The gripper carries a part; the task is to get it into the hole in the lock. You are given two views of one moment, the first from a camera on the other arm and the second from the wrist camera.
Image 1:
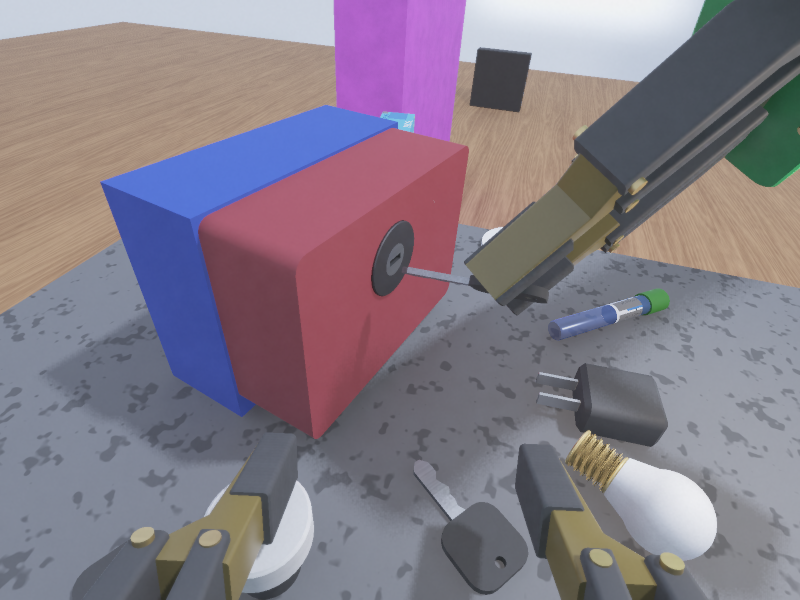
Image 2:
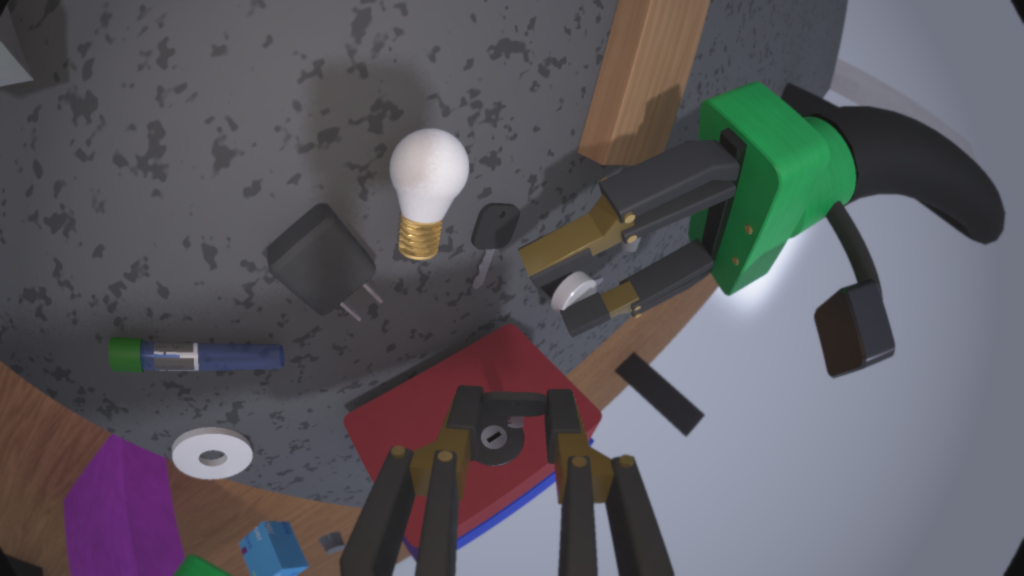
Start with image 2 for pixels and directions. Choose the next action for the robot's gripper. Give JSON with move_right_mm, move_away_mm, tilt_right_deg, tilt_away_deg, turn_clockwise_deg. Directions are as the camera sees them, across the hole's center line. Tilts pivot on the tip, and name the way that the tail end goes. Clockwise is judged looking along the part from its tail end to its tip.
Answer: {"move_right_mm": -11.3, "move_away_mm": -2.5, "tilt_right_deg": 2, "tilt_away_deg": 9, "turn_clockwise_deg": -40}

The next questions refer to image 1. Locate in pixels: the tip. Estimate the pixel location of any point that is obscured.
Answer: x=403, y=270

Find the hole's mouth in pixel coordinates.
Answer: x=395, y=259

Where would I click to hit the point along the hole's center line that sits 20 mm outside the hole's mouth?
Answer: x=439, y=276

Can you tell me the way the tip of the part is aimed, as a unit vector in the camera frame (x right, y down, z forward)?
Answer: [-0.92, -0.19, 0.35]

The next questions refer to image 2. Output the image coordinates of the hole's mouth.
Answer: x=494, y=437

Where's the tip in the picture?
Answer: x=515, y=425

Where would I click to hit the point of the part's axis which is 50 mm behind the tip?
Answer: x=514, y=397

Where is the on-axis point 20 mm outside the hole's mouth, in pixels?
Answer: x=492, y=422

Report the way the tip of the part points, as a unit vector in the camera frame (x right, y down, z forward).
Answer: [0.03, 0.58, 0.81]

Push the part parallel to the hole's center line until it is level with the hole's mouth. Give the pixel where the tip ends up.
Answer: x=515, y=432

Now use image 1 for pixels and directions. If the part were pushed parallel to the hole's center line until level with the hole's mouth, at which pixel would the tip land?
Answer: x=381, y=261
